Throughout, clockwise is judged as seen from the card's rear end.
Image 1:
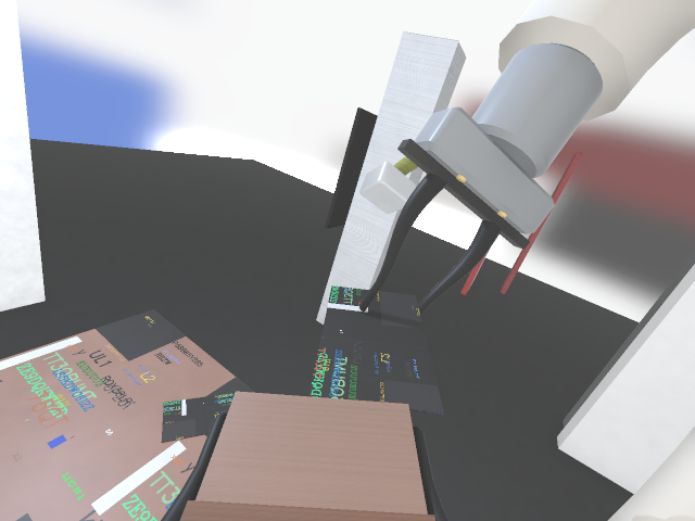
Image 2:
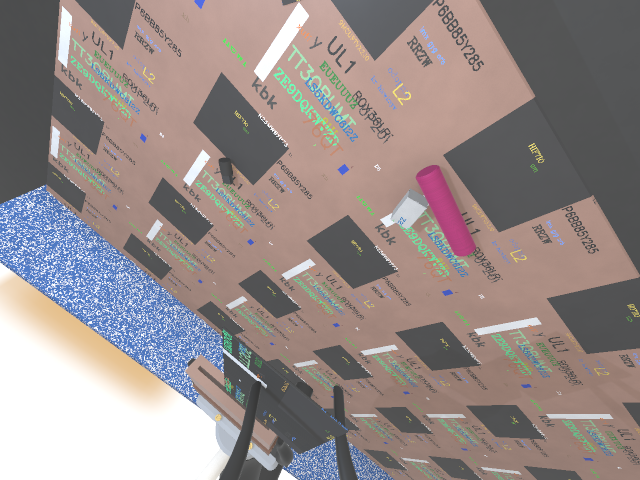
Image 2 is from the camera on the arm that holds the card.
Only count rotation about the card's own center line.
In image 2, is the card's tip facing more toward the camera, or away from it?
Away
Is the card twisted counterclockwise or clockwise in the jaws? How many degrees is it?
Clockwise, 32 degrees
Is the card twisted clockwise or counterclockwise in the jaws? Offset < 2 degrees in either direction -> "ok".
Clockwise
